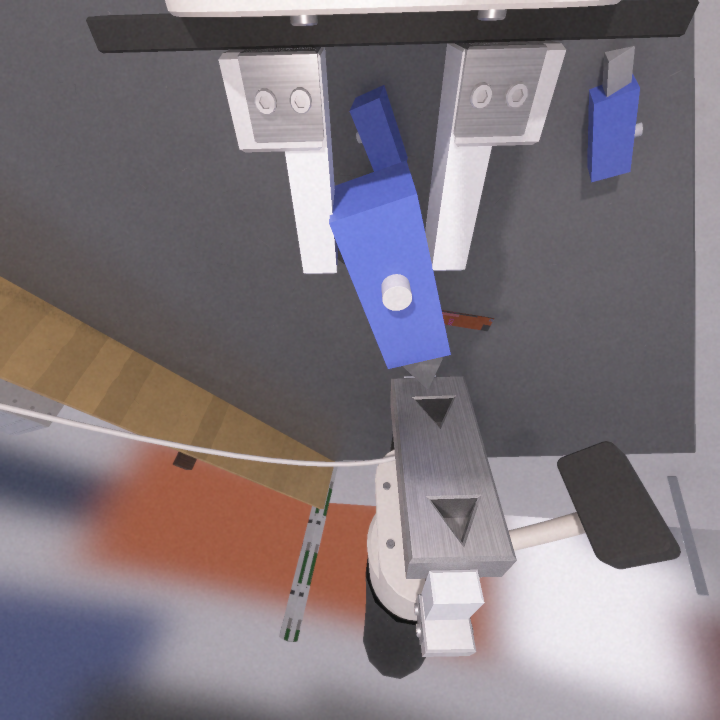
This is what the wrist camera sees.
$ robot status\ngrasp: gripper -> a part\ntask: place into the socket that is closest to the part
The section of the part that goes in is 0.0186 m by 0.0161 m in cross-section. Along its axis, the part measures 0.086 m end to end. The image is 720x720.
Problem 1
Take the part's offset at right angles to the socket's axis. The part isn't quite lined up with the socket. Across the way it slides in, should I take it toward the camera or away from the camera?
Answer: toward
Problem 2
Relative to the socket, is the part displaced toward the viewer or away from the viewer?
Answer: Away from the viewer
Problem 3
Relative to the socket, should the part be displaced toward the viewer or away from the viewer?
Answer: Toward the viewer
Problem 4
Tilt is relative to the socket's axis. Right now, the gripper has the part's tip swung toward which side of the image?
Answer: Right
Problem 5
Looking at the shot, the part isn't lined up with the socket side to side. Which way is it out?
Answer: Left
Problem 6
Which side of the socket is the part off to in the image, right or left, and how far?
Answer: Left, 7.6 mm
